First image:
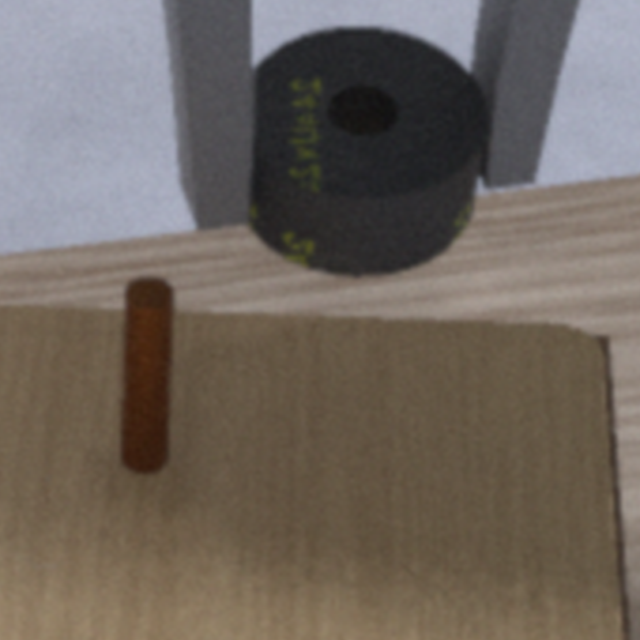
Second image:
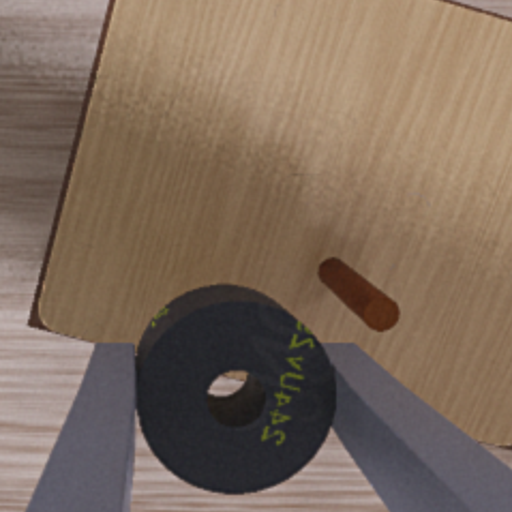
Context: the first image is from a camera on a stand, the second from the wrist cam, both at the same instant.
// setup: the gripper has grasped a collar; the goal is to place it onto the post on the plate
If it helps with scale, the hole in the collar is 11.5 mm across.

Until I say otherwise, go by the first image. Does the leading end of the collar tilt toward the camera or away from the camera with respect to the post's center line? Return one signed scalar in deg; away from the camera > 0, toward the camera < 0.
6
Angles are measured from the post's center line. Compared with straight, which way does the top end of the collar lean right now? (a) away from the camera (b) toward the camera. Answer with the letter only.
b
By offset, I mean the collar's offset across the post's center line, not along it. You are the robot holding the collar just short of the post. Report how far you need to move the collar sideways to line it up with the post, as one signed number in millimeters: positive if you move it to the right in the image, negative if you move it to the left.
-32.3 mm
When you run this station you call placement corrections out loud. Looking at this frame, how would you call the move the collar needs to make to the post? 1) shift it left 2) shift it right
1
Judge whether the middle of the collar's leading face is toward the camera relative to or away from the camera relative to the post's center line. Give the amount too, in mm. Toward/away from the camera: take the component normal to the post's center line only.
21.2 mm away
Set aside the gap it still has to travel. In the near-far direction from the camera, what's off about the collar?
It's too far from the camera.
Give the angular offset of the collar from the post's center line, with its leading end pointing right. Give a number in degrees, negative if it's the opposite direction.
-1
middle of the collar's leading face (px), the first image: [354, 190]
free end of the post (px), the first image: [149, 292]
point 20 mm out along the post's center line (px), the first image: [152, 198]
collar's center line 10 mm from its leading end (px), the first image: [359, 148]
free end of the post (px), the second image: [381, 314]
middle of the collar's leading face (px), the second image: [221, 370]
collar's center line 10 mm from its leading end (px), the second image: [229, 385]
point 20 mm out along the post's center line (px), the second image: [419, 347]
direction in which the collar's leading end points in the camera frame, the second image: [-0.01, -0.12, 0.99]
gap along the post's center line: 5.7 mm
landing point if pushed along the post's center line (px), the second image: [218, 360]
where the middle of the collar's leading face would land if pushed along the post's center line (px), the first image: [352, 217]
